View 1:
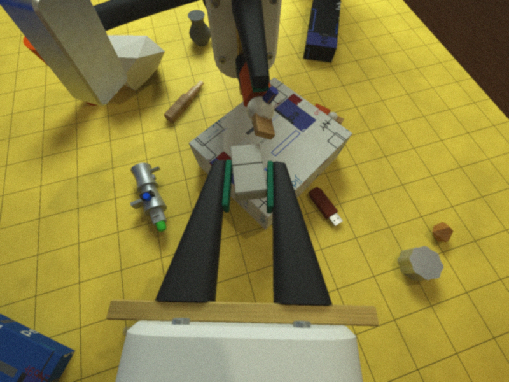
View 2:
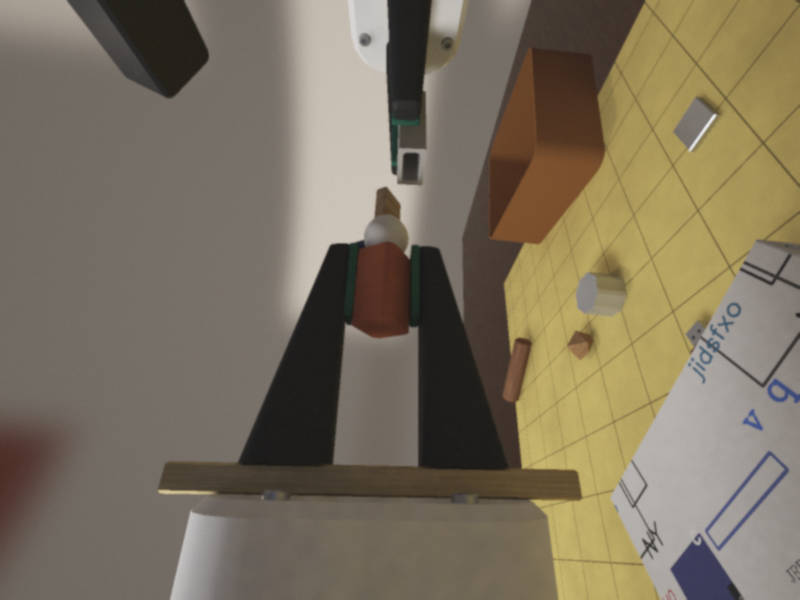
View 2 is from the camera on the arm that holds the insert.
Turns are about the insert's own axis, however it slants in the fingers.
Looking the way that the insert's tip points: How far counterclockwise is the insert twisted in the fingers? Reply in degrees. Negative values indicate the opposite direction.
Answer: 30
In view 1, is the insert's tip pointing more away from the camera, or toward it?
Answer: Toward
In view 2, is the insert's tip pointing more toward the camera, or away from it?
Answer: Away
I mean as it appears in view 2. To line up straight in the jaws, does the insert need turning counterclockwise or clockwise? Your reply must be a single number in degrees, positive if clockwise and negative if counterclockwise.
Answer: 30
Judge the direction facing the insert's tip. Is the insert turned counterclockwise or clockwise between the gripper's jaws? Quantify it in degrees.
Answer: Clockwise, 30°
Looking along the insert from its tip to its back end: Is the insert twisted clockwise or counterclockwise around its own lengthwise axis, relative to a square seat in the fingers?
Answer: Clockwise
